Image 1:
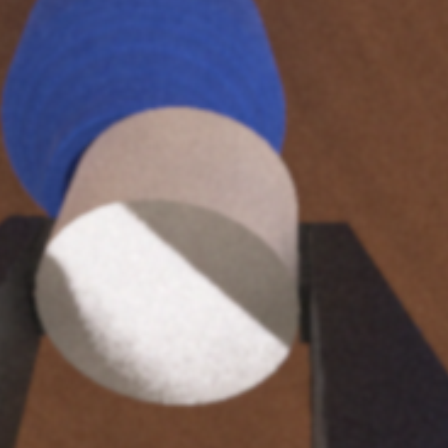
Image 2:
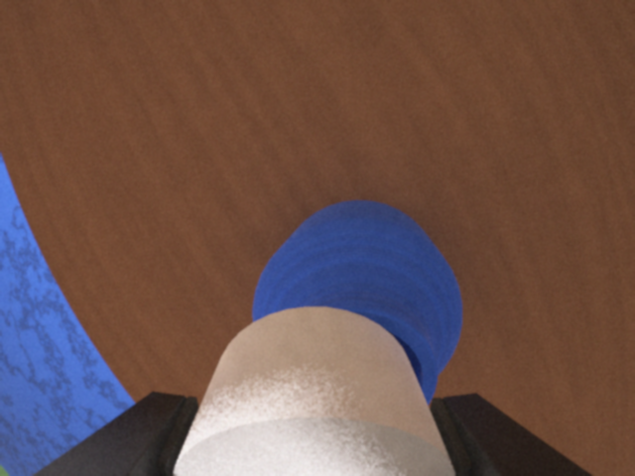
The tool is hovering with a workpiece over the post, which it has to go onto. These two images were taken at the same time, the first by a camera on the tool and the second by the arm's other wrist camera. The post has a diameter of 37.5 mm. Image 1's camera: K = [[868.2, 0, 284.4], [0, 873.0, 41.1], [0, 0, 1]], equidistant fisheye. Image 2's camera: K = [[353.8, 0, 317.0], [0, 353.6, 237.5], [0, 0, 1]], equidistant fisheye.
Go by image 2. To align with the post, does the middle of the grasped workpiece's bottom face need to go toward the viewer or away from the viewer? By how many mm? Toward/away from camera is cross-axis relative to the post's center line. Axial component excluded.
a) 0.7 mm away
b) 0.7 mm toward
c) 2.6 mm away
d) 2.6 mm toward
b
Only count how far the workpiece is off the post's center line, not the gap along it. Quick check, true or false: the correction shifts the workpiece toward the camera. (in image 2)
True
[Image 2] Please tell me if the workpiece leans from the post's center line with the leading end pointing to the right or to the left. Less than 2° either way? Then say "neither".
left
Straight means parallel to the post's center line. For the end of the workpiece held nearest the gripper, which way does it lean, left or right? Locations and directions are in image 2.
right
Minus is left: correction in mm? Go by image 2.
7.9 mm
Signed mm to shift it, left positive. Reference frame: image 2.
-7.9 mm
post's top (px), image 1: (141, 198)
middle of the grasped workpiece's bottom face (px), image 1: (184, 208)
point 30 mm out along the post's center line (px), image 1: (140, 298)
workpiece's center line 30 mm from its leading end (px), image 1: (165, 311)
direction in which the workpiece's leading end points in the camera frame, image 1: [0.00, -0.37, 0.93]
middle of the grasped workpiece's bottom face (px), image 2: (314, 394)
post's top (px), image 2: (353, 385)
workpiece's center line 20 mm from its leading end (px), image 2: (314, 465)
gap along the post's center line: 4.1 mm
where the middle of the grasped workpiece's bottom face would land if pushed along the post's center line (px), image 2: (317, 382)
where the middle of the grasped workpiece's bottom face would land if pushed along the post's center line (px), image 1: (183, 196)
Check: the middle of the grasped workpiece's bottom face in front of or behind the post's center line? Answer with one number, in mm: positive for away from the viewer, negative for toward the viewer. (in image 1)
-0.4
